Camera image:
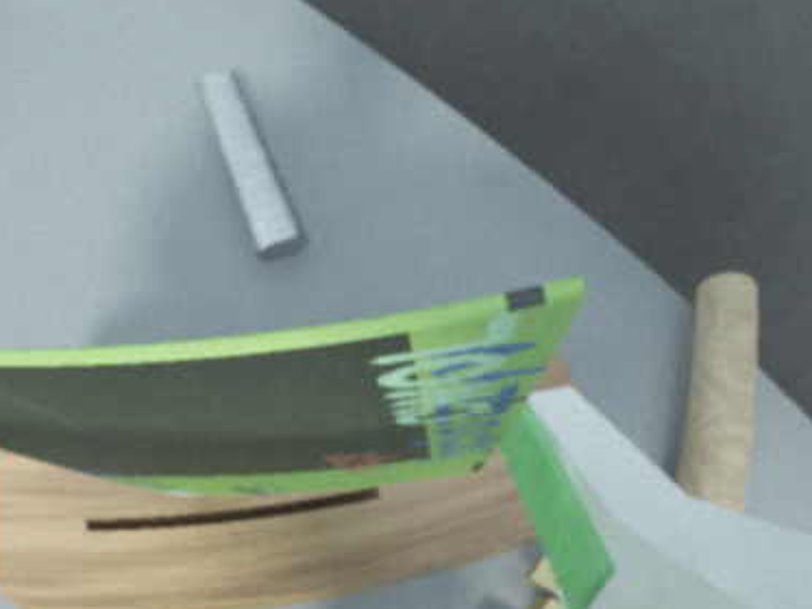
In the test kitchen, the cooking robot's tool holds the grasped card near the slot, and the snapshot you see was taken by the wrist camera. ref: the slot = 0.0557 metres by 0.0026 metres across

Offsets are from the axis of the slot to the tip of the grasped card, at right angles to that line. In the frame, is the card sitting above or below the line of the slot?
Above

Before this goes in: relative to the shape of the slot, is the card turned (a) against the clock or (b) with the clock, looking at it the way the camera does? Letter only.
b

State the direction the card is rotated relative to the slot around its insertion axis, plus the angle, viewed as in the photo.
clockwise, 7°

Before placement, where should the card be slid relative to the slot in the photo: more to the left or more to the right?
It should be slid more to the left.

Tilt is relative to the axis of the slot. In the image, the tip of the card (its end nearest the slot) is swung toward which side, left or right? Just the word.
right

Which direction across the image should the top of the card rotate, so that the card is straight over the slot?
Right

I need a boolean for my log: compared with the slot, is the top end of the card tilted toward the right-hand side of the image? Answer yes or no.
no
